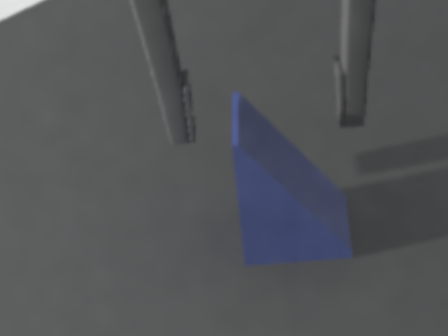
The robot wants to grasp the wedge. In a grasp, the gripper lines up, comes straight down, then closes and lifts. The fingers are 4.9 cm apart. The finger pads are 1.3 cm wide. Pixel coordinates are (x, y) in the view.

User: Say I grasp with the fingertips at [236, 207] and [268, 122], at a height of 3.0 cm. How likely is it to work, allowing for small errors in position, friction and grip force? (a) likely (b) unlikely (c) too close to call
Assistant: a
